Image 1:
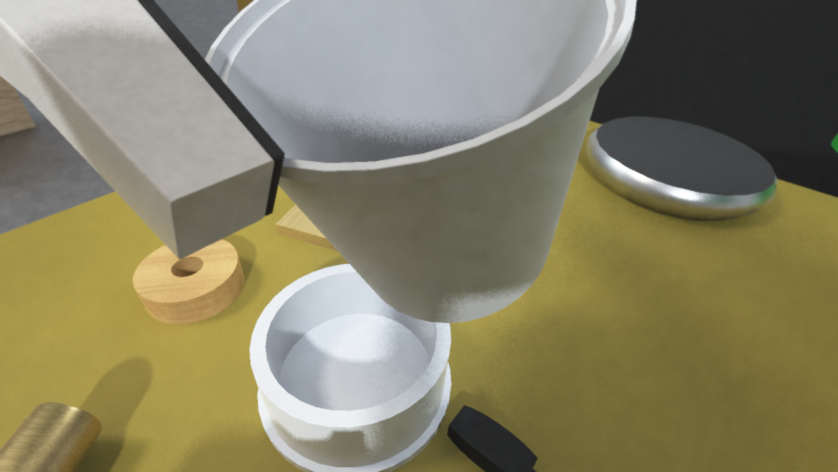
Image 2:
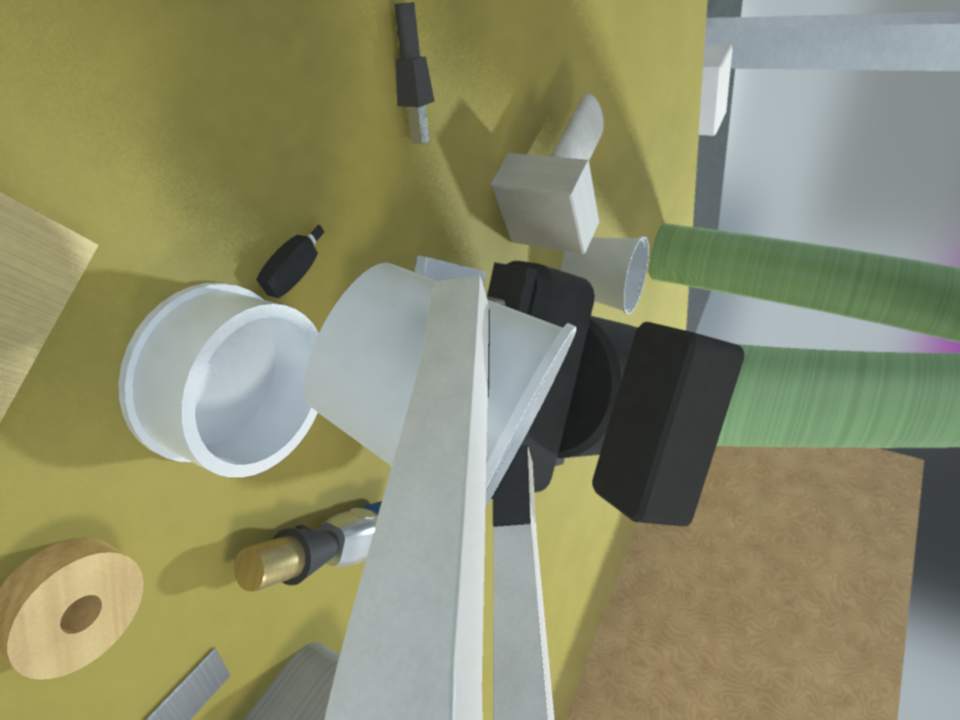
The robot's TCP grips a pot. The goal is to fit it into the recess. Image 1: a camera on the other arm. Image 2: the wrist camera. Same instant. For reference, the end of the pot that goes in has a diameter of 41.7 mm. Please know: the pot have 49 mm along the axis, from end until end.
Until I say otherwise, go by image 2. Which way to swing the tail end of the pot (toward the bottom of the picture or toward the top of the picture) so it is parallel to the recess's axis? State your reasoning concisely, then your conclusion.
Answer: Leading end at (356,337)
30 mm back along its center line: (457,391)
If it were straight, that would be at (455,365)
The difference has a component of 22.5 px toward the bottom of the picture
At about 4.16 px/mm, that's 22.5 / 4.16 = 5.4 mm
Its tail end leans asin(5.4 / 30) = 10° that way, so its leading end points toward the top of the picture
=> Up

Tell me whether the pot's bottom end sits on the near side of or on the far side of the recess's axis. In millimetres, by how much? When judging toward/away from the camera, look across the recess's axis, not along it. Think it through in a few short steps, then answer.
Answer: Image 2: leading end at (356,337), recess at (263,391)
Image 1: leading end at (451,234), recess at (353,330)
Let g be the gap along the axis, d the offset away from image 2's camera, and s the offset downward in image 2
s ≈ -21.6 mm
In image 2 it looks 15.5 mm out along the axis: 0.71 g + 0.7 d + 0.06 s = 15.5
In image 1 it looks 18.1 mm out along the axis: 0.62 g - 0.72 d + 0.31 s = 18.1
Solving: g = 31.2 mm, d = -7.6 mm
=> 7.6 mm to the near side

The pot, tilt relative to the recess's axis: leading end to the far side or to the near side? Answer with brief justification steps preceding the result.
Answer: If it were straight, the pot would be seen about 51° from end-on
It's seen about 69° from end-on
Its tail end leans 69 - 51 = 18° to the far side, so its leading end points to the near side
=> Near side

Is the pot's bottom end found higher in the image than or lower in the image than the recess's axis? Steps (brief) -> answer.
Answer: Leading end at (356,337), recess at (263,391)
Gap along the axis ≈ 31.2 mm
Pushed straight in, it lands at (270,313)
Its miss has a component of 76.6 px toward the top of the picture
Scale that way ≈ 3.55 px/mm
Offset = 76.6 / 3.55 = 21.6 mm
=> Higher

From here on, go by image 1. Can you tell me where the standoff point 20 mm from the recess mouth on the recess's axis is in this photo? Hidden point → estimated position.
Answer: (348,275)

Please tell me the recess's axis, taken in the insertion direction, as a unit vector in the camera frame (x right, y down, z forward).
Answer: [-0.05, 0.77, 0.63]

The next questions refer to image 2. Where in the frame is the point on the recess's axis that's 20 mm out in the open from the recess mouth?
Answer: (314,410)

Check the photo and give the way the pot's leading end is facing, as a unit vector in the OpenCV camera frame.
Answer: [-0.87, -0.46, 0.17]

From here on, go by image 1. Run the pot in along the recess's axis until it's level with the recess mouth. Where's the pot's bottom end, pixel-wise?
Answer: (439,324)
